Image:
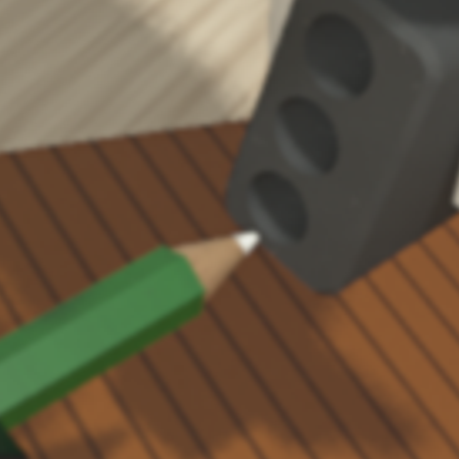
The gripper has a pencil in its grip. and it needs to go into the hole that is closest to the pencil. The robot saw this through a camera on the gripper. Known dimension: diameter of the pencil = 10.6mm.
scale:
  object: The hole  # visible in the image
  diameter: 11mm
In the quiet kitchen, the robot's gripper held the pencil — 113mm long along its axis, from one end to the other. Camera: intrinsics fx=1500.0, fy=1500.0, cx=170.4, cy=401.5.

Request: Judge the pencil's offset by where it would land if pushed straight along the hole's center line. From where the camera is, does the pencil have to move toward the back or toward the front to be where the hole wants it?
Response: front
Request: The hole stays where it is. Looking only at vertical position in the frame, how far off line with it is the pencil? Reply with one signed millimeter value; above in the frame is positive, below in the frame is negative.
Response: -1.8 mm
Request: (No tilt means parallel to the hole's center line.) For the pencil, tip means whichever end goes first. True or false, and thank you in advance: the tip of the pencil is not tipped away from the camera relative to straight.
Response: True
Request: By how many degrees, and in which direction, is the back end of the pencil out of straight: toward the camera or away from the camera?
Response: 9°, away from the camera
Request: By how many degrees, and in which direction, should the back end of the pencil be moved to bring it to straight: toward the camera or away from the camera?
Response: 9°, toward the camera
